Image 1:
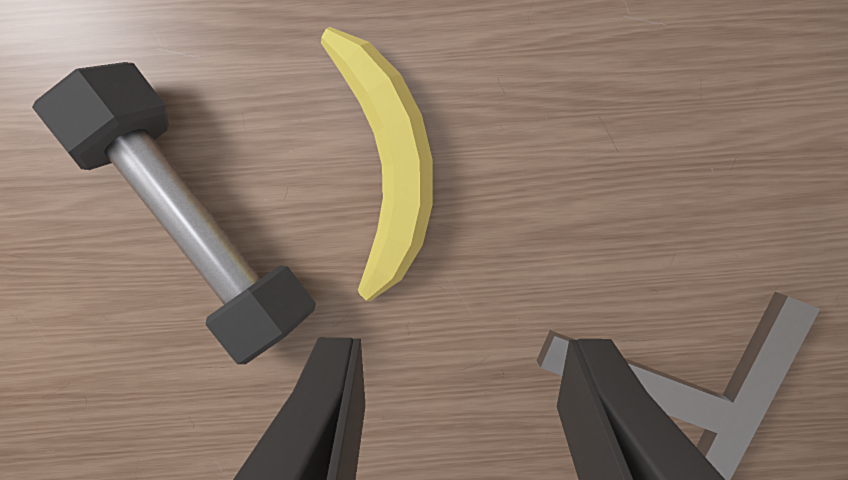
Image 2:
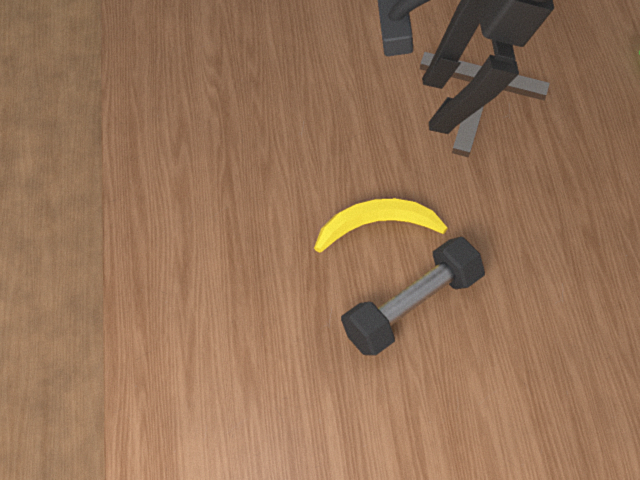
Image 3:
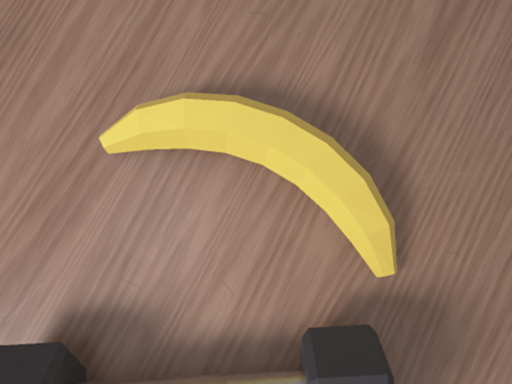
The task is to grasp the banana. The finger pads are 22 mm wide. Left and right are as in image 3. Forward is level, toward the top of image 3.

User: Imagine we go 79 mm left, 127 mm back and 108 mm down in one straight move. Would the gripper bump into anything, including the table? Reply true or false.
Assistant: false
